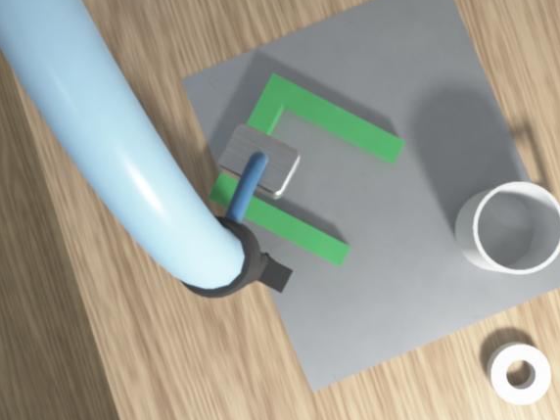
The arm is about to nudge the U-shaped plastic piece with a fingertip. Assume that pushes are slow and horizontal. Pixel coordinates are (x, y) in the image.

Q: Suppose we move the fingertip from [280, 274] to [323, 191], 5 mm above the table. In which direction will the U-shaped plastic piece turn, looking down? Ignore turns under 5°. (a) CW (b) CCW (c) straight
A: b
